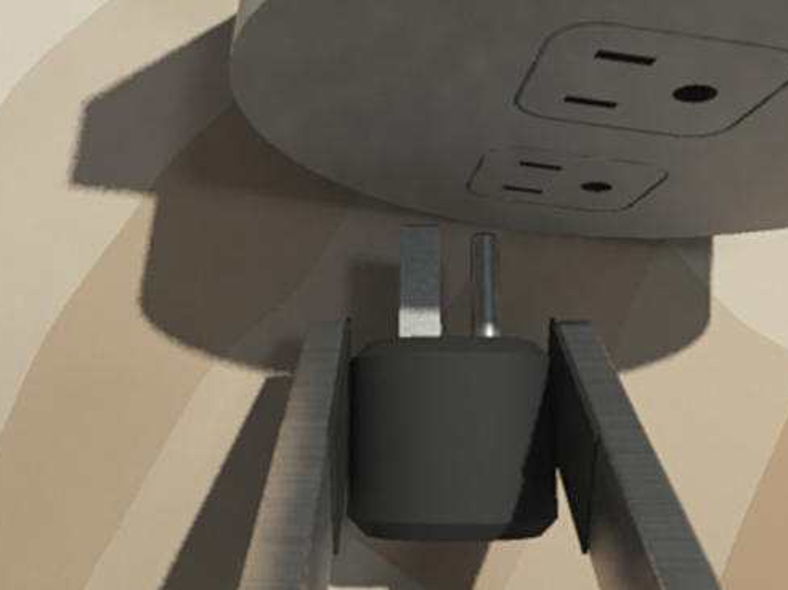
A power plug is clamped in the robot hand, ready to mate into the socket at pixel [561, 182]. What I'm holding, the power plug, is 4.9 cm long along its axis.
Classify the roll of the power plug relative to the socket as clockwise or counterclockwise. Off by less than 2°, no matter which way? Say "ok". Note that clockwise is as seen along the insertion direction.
Counterclockwise
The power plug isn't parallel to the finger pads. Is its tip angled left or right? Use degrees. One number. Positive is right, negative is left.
0
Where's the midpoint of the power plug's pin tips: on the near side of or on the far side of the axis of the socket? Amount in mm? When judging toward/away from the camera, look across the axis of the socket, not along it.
Far side, 4 mm
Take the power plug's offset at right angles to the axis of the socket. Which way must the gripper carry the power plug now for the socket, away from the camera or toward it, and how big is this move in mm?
Toward the camera, 4 mm.
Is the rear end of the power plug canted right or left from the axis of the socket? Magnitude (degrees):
Right, 6°
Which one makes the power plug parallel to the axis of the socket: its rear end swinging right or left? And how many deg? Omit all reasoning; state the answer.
Left, 6°
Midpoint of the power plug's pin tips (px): [449, 235]
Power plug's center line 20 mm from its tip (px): [450, 353]
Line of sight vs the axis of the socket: 71°
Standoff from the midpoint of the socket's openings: 10 mm
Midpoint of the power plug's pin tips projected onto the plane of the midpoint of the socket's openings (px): [454, 181]
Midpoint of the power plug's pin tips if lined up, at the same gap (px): [557, 238]
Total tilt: 6°
